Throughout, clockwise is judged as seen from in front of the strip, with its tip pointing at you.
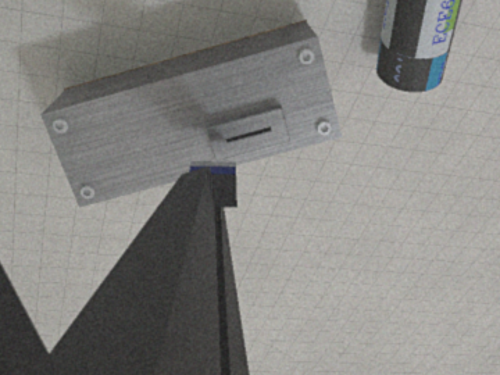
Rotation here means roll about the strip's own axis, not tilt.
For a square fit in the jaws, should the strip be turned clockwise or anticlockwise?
clockwise
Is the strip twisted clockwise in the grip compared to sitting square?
no
